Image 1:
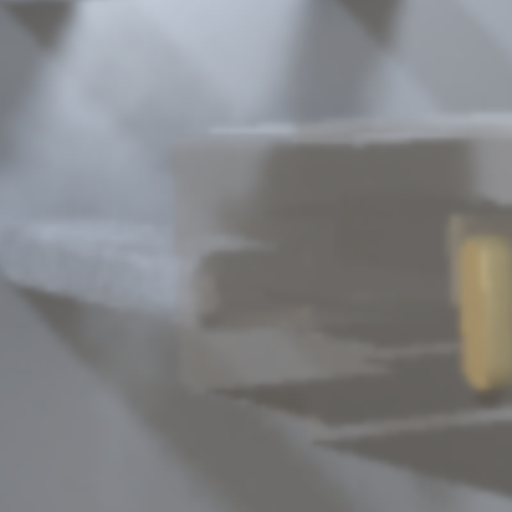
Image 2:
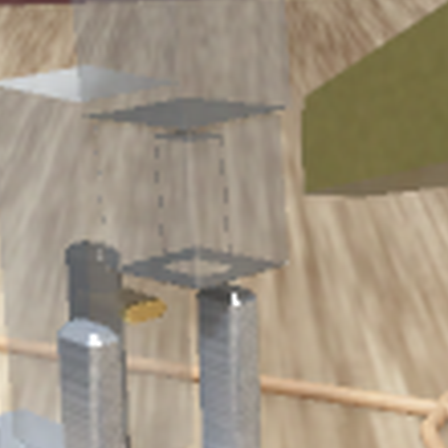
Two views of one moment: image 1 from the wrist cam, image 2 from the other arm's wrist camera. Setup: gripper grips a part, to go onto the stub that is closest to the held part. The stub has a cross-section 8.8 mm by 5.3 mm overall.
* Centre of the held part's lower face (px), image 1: (316, 250)
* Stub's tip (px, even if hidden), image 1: (261, 289)
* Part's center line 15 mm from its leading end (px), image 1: (420, 262)
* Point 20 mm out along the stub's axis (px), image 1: (378, 311)
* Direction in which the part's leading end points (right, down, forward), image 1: [-0.48, 0.05, 0.88]
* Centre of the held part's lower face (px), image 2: (197, 267)
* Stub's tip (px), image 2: (226, 286)
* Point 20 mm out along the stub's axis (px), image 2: (221, 142)
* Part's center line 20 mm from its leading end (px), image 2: (186, 121)
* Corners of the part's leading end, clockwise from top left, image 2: (103, 269), (196, 245), (293, 264), (198, 291)
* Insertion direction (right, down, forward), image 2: [0.03, 0.95, 0.31]
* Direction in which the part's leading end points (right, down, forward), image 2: [0.07, 0.96, 0.26]
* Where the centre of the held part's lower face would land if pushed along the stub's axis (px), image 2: (198, 286)
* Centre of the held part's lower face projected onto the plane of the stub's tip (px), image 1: (301, 248)
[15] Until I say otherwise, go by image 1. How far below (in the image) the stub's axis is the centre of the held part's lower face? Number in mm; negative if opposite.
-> -3.1
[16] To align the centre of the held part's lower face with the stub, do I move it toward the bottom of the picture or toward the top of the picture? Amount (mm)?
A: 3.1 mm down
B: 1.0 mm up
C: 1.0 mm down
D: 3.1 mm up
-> A
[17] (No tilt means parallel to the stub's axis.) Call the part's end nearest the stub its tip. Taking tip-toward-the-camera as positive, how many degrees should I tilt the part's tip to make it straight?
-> -3 degrees
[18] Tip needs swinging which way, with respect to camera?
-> Away from the camera.
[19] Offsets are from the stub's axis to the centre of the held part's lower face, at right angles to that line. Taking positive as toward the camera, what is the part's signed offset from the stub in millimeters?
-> -2.3 mm
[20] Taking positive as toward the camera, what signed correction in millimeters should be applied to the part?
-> +2.3 mm
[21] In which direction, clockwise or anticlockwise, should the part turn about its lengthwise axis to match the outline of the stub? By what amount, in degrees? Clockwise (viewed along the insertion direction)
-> 0°
